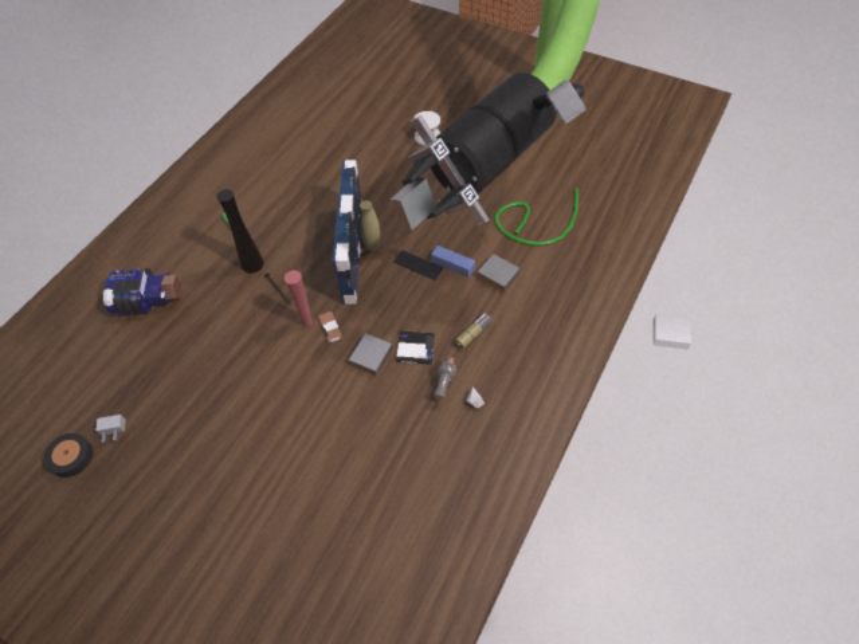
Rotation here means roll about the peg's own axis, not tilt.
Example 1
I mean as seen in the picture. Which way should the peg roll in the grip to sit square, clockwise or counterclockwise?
Counterclockwise

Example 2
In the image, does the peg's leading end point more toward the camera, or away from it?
Toward

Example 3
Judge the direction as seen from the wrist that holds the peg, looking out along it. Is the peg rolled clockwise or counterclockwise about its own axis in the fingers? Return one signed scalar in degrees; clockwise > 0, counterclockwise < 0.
-23.6

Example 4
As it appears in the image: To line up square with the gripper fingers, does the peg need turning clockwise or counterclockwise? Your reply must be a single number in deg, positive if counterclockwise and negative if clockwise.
23.6
